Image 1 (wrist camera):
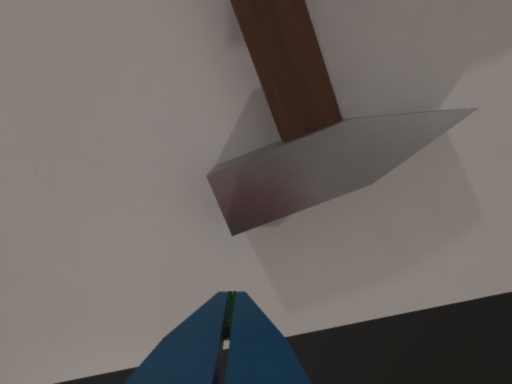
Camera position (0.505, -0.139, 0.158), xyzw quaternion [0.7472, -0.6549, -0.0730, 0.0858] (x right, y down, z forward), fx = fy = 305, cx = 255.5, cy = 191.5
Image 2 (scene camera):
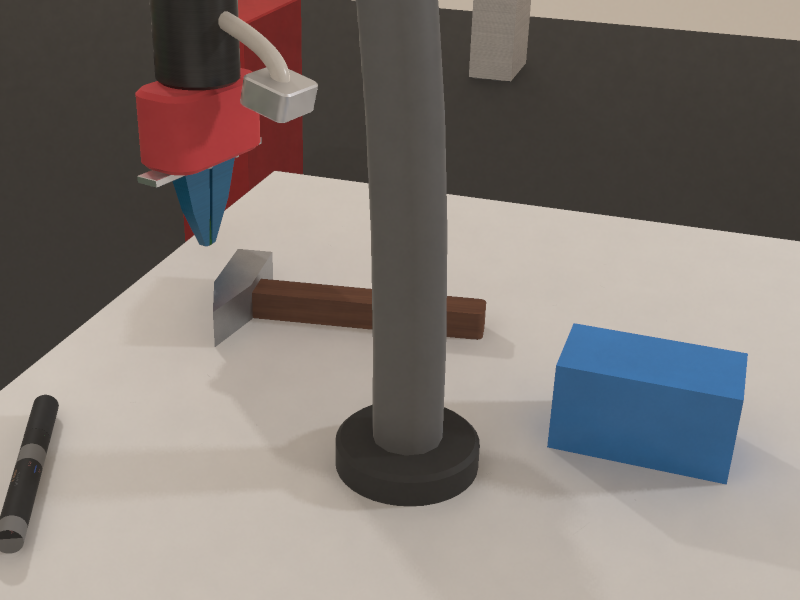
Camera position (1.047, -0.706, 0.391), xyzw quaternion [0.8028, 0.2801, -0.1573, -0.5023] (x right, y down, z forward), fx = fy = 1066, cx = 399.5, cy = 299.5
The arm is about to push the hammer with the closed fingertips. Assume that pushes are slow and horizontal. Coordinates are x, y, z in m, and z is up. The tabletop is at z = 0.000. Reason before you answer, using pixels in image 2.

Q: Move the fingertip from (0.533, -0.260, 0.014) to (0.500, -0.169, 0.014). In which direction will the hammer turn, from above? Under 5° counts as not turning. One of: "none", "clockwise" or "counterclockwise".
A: Center of mass: (252, 291)
Path: (193, 350) to (250, 294)
Looking along the push, its line passes 0.001 m right of the center of mass.
That leaves almost no lever to turn it.
Answer: none
